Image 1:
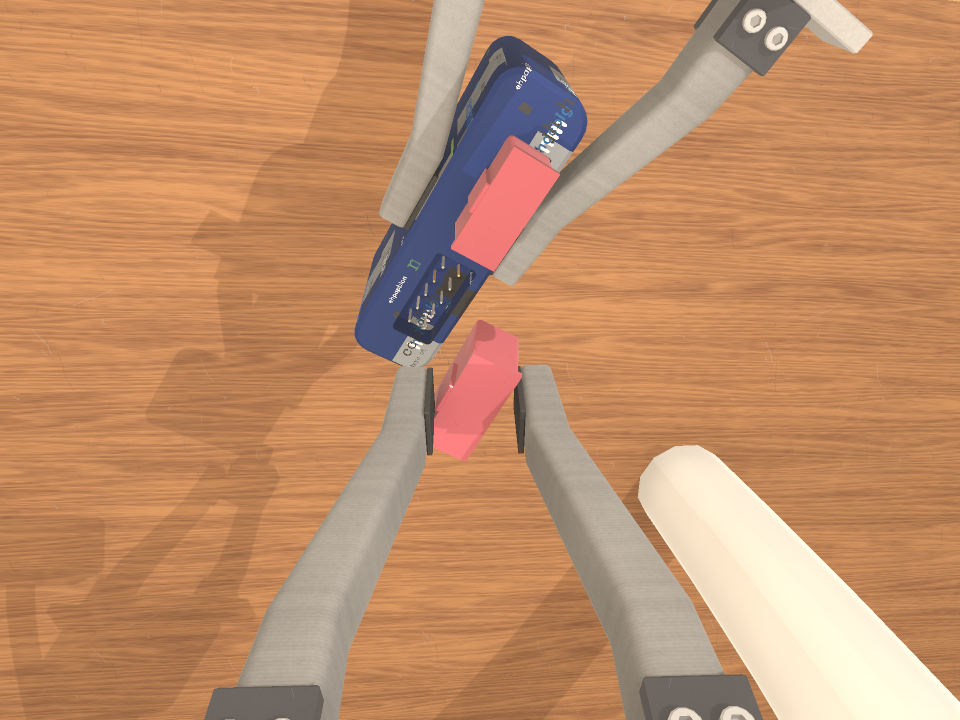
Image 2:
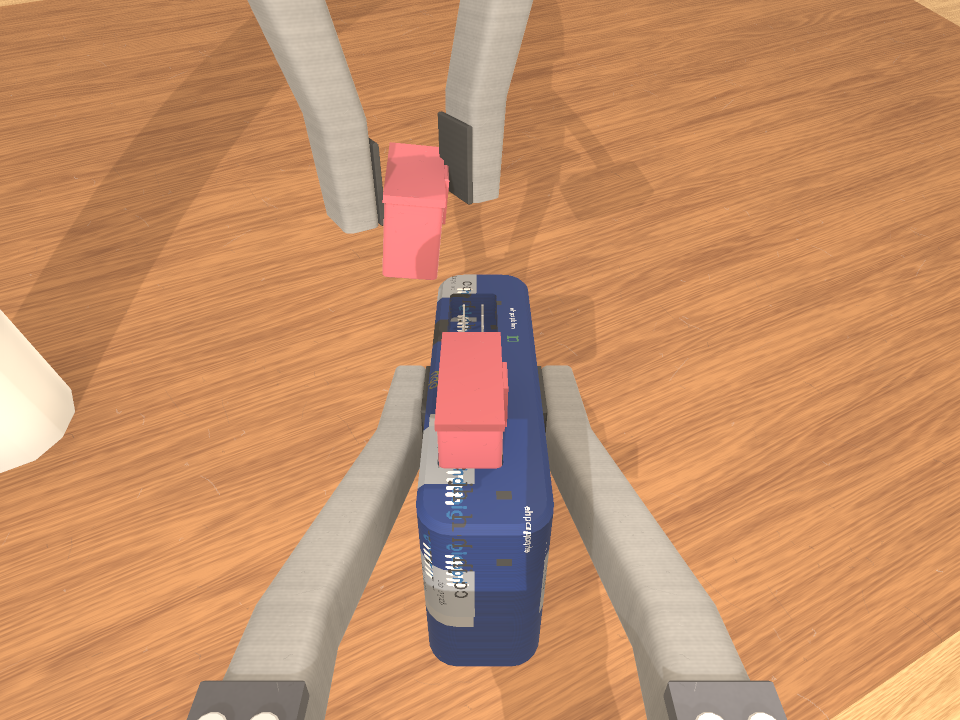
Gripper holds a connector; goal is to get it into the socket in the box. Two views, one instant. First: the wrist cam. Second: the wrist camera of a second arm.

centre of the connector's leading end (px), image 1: (475, 368)
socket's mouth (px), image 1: (433, 301)
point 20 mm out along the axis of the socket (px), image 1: (430, 333)
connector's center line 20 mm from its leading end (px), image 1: (470, 404)
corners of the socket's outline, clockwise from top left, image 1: (437, 251), (478, 272), (429, 345), (390, 327)
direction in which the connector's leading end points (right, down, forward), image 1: [0.06, -0.50, 0.86]
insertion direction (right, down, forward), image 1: [-0.02, -0.58, 0.81]
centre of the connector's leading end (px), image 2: (411, 248)
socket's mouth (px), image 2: (472, 322)
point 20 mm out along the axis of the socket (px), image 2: (472, 263)
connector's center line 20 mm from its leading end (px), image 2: (414, 181)
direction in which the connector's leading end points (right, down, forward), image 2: [-0.12, 0.77, 0.63]
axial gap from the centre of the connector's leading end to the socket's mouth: 23.6 mm
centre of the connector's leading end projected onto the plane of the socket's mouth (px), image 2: (416, 317)
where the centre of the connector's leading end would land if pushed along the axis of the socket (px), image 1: (473, 328)
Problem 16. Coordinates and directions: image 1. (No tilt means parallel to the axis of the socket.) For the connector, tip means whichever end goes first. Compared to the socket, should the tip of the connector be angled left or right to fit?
Left.
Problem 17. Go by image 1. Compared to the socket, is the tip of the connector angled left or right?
Right.
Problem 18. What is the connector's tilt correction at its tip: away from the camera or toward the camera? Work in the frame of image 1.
The tip needs 5° toward the camera.
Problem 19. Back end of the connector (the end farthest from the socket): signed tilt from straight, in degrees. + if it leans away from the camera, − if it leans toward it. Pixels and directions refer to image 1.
-5°
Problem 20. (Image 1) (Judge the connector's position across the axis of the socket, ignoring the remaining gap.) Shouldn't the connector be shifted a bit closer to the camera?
Yes
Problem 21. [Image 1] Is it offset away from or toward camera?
Away
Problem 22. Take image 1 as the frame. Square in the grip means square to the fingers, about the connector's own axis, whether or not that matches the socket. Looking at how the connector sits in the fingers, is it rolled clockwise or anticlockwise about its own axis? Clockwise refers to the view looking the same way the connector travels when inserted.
clockwise
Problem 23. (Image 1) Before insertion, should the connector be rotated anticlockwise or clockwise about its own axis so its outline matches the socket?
clockwise
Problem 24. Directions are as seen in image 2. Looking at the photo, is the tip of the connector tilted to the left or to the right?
To the left.
